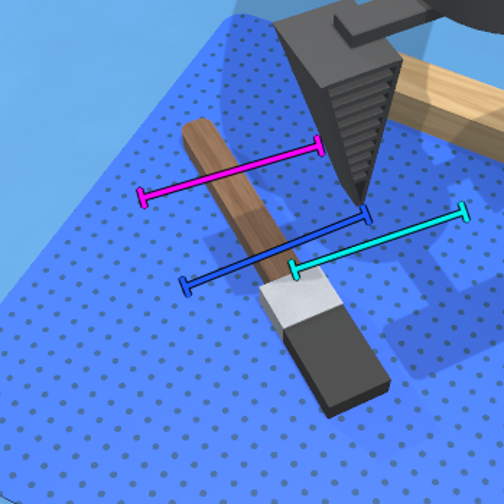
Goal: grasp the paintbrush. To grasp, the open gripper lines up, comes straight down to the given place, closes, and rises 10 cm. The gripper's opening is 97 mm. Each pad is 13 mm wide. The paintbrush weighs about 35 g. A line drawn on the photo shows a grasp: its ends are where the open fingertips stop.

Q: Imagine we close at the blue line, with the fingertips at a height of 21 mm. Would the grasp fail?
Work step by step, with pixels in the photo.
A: Open fingertips: (185, 286) and (366, 214)
Way in: clear.
Between the pads: nothing. They close 9 mm short of it.
Answer: Yes.
